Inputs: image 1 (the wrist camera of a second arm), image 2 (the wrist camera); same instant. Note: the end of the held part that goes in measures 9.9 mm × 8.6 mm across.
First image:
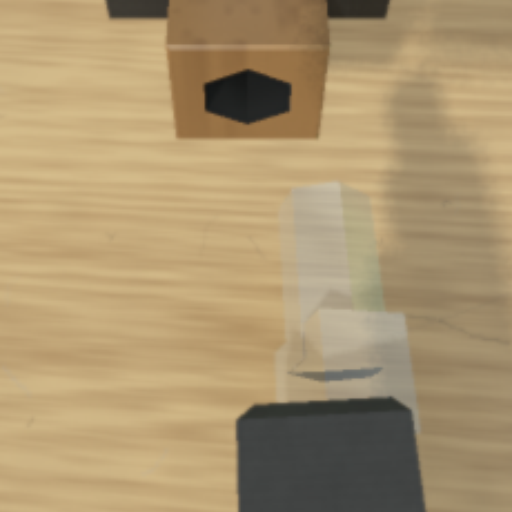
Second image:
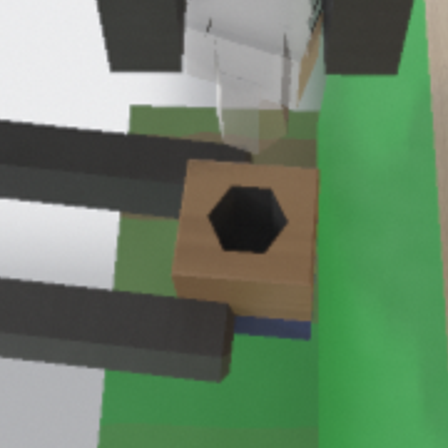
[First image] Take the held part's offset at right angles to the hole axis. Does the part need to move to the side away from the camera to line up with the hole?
No
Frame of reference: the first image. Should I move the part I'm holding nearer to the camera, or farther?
I should move it nearer.
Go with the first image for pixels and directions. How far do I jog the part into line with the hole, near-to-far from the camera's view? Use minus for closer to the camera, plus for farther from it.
-0.7 mm
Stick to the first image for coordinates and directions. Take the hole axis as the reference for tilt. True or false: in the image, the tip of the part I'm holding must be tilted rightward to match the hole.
True
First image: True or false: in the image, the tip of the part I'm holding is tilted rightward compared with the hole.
False
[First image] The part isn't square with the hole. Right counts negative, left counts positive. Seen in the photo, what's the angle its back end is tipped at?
-2°
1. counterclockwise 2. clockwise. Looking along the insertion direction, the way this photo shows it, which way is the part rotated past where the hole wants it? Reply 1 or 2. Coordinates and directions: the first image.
2
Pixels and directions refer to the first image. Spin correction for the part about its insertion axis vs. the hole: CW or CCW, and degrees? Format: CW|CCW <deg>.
CCW 15
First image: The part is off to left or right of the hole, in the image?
Right
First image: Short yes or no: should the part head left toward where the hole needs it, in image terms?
Yes
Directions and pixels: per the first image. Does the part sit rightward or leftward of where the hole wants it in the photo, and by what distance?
Rightward, 8.0 mm
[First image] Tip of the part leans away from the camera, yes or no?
No
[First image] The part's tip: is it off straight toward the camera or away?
Toward, by 2°.
